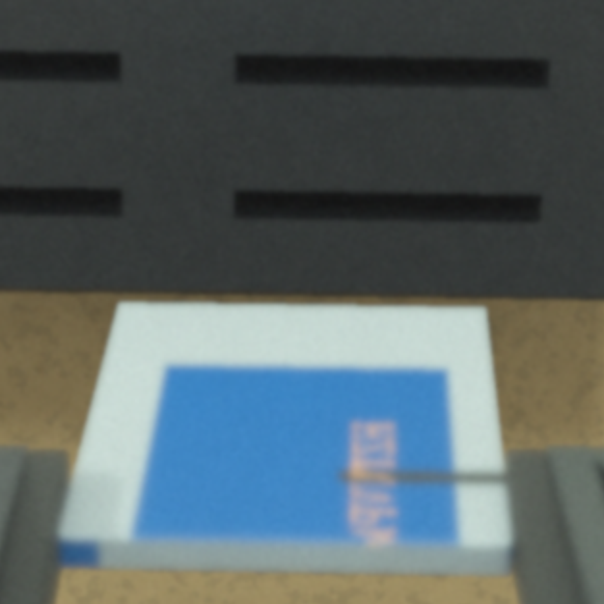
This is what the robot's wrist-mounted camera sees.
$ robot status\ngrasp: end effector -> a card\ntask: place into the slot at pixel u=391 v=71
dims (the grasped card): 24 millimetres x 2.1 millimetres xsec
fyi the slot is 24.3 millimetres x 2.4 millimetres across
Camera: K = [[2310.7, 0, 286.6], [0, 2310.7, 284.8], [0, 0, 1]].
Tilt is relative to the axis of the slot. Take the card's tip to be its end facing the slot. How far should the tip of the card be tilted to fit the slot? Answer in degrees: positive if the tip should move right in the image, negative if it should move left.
-2°
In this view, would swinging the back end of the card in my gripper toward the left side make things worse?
Yes
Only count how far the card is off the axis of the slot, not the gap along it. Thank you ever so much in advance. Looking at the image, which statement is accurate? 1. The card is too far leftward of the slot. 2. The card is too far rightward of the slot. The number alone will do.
1
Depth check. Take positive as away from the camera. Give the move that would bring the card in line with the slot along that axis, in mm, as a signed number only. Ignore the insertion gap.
-6.8
